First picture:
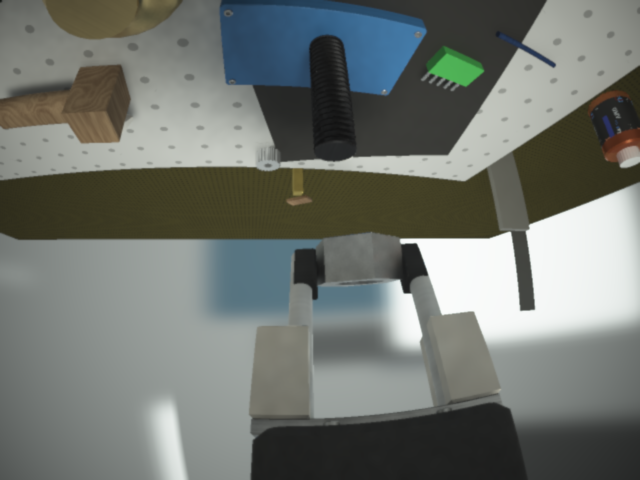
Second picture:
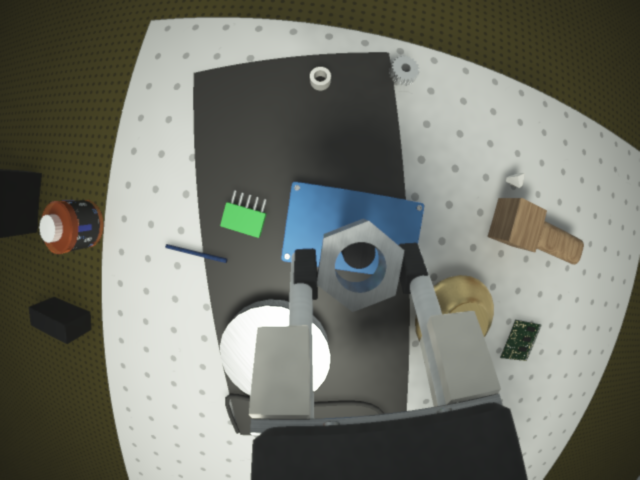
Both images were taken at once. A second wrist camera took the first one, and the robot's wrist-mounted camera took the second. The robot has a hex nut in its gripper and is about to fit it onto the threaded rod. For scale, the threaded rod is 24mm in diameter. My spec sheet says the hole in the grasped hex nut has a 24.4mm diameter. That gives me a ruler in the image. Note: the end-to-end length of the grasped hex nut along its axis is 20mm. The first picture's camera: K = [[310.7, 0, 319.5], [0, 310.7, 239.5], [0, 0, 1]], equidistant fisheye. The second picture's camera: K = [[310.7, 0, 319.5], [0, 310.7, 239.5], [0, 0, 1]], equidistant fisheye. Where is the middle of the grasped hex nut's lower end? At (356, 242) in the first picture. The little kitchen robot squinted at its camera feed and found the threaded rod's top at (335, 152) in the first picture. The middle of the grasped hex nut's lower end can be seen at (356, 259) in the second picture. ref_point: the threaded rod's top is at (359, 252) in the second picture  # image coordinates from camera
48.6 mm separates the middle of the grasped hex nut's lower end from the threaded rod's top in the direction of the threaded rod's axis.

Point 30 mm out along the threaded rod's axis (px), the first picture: (339, 205)
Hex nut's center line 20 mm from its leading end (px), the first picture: (359, 282)
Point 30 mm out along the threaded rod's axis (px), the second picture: (365, 260)
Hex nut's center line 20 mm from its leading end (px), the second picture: (360, 267)
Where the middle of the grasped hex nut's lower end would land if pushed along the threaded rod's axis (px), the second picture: (348, 247)
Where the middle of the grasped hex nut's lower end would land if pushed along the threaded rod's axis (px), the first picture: (349, 156)

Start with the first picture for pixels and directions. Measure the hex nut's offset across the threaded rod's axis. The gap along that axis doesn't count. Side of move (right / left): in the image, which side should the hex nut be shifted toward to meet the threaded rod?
Left

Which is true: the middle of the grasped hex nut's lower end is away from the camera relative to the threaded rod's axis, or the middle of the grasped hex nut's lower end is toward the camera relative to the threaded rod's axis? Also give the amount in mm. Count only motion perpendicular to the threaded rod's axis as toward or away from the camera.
Away, 5 mm
